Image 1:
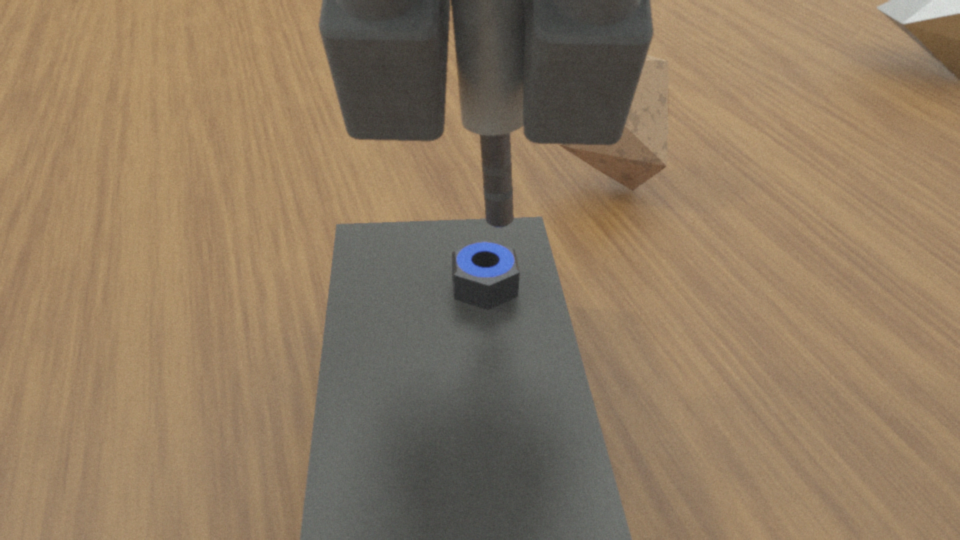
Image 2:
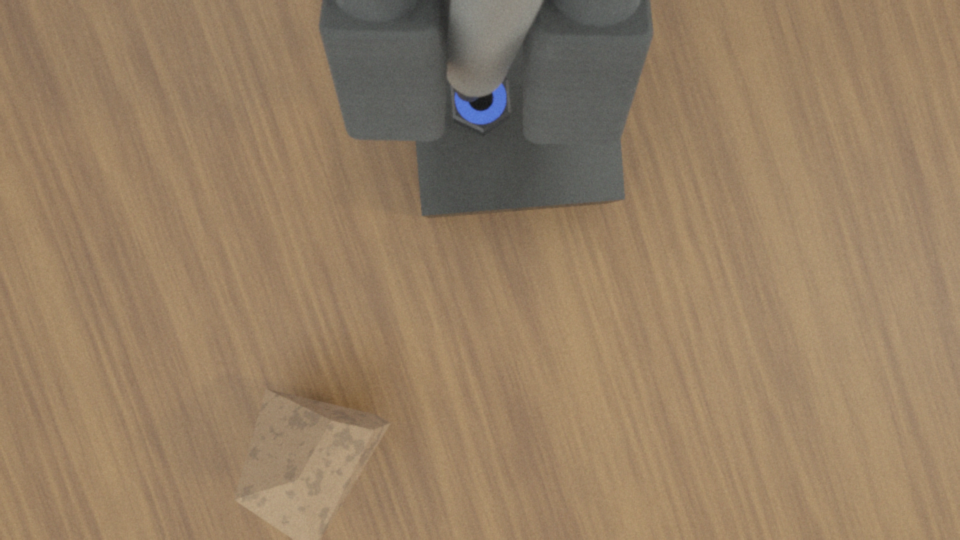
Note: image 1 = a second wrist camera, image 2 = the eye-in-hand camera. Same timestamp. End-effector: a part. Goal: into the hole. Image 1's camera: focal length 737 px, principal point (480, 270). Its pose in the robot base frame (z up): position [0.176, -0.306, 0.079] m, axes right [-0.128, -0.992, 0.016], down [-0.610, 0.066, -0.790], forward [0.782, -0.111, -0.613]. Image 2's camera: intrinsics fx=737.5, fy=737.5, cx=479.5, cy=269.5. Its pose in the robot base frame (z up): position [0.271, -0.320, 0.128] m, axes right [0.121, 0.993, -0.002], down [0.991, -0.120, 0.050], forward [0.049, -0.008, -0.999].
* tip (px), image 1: (499, 222)
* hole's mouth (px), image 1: (485, 259)
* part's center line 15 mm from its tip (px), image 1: (493, 111)
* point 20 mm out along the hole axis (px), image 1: (489, 117)
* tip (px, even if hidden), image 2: (468, 89)
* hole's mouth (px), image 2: (480, 98)
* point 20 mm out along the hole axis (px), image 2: (480, 66)
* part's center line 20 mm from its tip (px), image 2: (479, 51)
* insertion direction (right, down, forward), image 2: [0.00, -0.05, 1.00]
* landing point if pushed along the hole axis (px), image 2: (469, 97)
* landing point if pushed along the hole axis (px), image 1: (498, 259)
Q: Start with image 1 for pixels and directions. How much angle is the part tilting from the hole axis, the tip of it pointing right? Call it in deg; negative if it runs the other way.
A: 5
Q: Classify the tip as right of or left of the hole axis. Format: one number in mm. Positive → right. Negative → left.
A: 1.7
